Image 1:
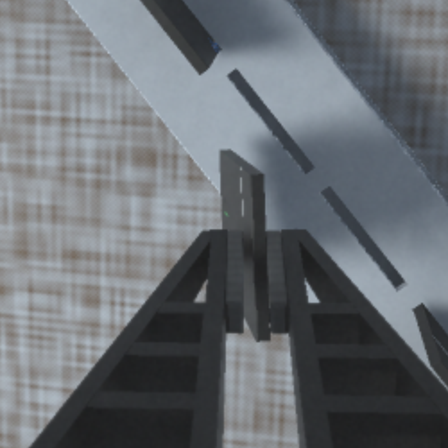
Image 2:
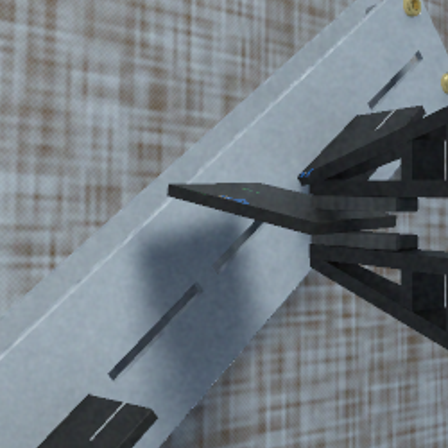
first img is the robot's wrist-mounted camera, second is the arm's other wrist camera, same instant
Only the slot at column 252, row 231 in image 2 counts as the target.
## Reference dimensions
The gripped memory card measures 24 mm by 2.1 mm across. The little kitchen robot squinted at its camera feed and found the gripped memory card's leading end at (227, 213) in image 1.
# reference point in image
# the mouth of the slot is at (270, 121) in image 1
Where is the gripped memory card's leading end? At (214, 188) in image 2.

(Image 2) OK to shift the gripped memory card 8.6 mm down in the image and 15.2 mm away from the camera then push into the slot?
No. Swing the gripped memory card's back end 14° up in the image and 10° toward the camera, pivoting on its leading end. Twist it 36° counterclockwise, as seen from its back end. Then make that move, and slide it straight in.
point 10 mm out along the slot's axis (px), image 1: (268, 135)
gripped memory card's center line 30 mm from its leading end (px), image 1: (257, 254)
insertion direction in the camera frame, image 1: [0.16, -0.15, 0.98]
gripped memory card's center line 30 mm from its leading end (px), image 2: (348, 222)
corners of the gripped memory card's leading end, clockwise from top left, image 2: (167, 183), (257, 182), (256, 192), (166, 195)
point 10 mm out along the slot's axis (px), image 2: (285, 230)
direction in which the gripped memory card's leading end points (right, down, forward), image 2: [-0.80, -0.18, 0.58]
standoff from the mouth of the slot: 8.3 mm
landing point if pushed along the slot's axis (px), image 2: (188, 191)
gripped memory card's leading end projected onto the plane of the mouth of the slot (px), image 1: (230, 198)
